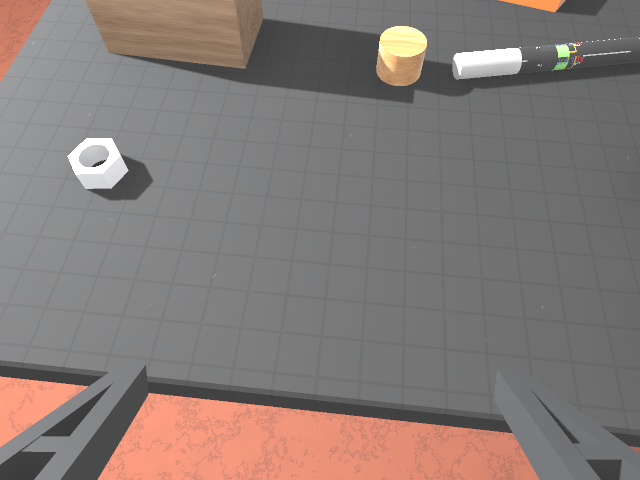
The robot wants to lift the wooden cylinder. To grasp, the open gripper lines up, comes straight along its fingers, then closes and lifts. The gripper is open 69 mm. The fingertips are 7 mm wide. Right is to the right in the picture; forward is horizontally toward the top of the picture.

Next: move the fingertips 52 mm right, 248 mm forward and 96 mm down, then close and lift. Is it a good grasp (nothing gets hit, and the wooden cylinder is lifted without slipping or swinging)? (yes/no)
no

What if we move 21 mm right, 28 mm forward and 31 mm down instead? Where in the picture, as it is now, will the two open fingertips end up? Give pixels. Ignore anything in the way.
[272, 306] and [516, 309]

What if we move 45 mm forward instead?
[180, 196] and [461, 199]

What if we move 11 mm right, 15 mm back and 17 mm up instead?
[165, 448] and [619, 454]
